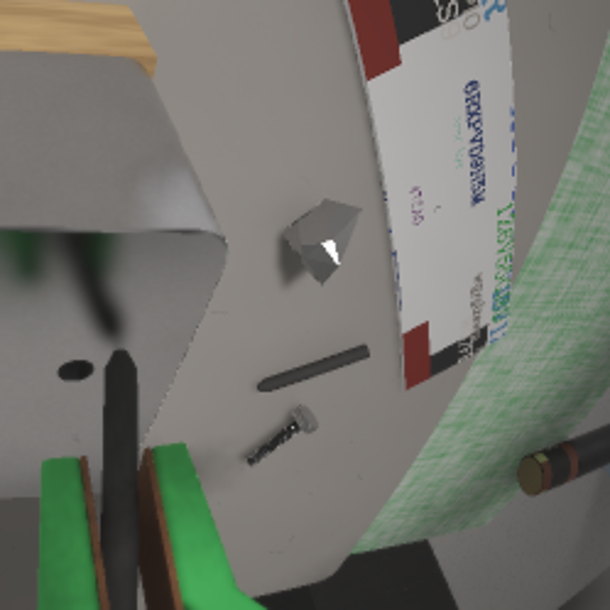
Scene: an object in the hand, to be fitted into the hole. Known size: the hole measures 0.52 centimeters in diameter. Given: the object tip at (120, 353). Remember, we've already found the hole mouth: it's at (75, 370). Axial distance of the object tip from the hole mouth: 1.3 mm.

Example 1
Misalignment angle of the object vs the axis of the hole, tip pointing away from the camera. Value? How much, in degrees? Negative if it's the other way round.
-2
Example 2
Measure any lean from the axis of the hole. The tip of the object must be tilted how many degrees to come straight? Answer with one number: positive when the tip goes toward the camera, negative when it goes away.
-2°
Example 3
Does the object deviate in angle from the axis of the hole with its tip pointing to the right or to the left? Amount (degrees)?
right, 10°
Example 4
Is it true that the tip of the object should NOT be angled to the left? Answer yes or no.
no
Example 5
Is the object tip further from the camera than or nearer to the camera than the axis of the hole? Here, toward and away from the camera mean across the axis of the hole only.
nearer
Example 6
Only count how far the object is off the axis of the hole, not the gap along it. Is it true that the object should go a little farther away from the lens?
Yes
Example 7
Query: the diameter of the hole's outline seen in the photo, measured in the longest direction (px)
37 px
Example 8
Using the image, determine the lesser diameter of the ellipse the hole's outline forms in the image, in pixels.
21 px
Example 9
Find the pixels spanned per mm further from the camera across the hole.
4.1
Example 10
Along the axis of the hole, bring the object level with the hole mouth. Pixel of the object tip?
(118, 346)
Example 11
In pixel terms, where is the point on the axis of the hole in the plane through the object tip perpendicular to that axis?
(77, 378)
